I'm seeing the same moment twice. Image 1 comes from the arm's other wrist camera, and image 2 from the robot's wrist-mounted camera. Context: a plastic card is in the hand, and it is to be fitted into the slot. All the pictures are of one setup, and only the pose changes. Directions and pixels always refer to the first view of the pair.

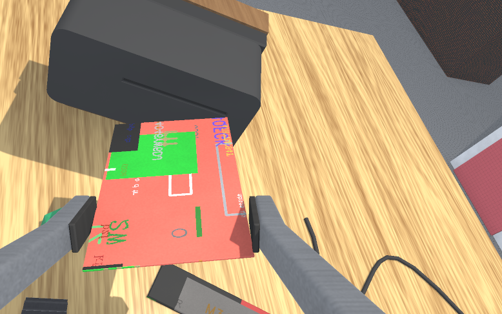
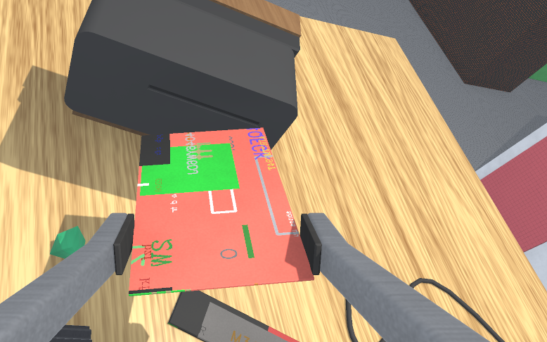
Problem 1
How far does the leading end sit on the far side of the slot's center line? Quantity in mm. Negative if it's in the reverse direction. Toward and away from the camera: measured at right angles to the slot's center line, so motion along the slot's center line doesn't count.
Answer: 0

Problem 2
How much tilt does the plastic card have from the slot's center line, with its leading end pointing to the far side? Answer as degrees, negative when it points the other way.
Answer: 17

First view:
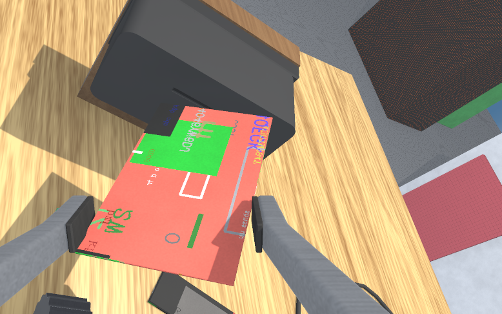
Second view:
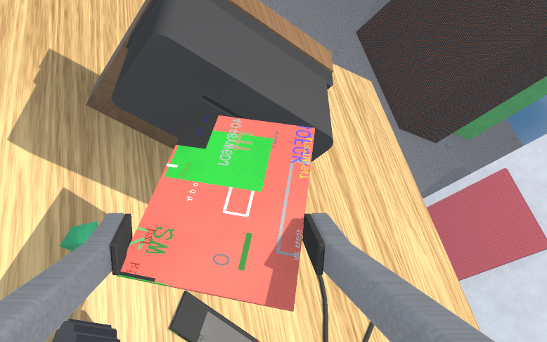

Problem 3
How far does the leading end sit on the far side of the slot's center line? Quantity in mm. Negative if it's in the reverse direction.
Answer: -18

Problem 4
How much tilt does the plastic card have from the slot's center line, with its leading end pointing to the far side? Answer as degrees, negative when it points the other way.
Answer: 5

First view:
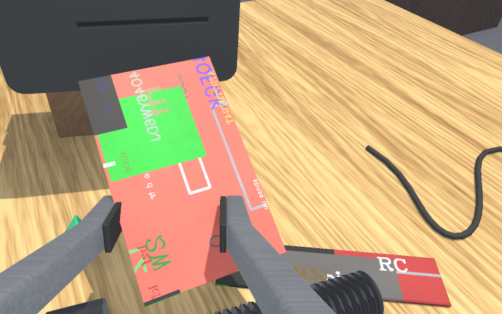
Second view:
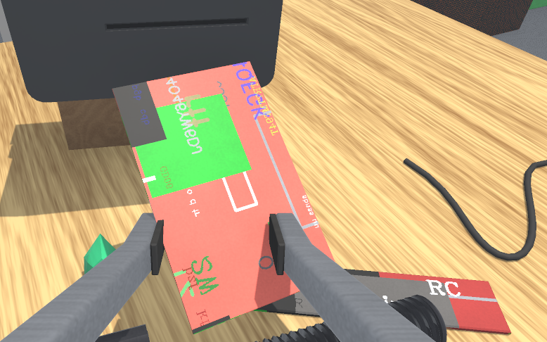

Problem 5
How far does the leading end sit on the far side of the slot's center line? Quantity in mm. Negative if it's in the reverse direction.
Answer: 10

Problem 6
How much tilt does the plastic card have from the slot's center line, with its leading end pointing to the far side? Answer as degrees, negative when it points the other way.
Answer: -32

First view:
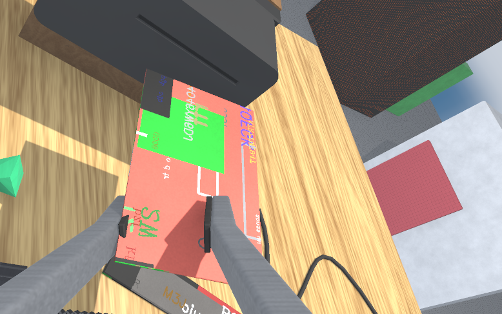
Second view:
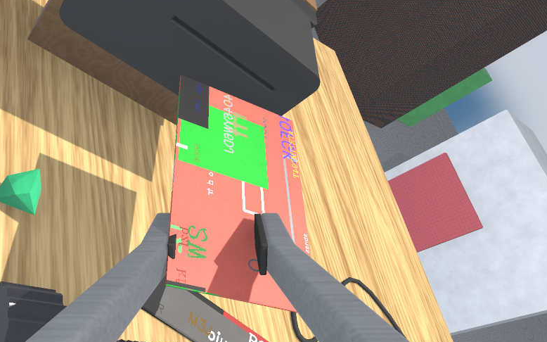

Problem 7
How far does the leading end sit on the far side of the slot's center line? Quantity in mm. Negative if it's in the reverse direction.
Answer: 11

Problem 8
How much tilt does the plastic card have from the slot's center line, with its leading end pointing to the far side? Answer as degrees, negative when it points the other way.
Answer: -1

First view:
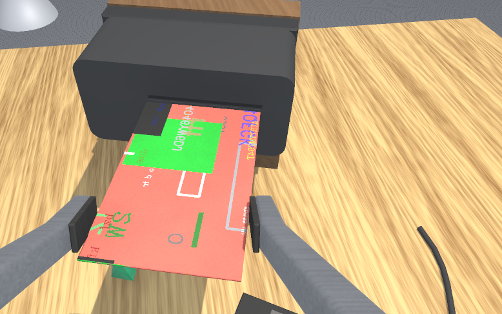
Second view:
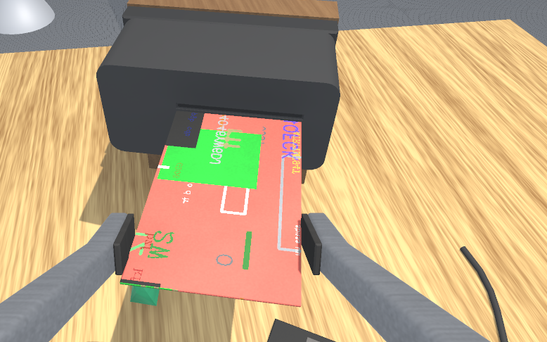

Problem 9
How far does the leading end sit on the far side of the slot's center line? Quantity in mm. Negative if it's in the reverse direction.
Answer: 0

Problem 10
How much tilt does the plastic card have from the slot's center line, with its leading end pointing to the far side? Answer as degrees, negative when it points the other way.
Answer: 0

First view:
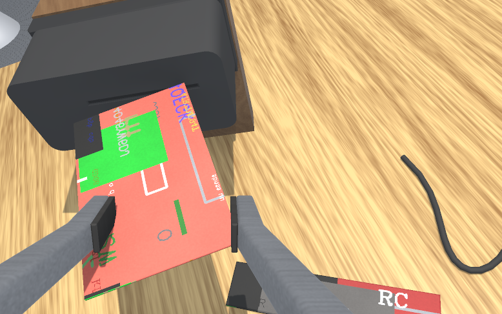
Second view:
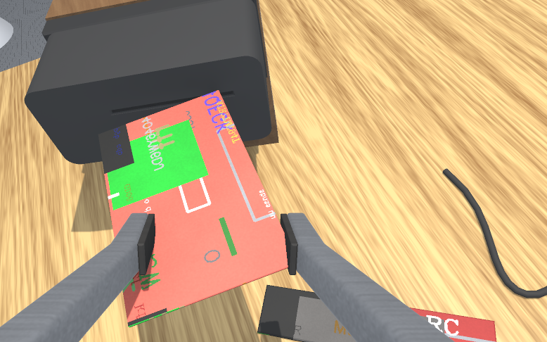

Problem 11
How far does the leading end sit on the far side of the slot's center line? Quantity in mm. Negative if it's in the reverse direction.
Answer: 0

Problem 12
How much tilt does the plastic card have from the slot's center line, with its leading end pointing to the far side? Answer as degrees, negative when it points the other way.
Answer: 8
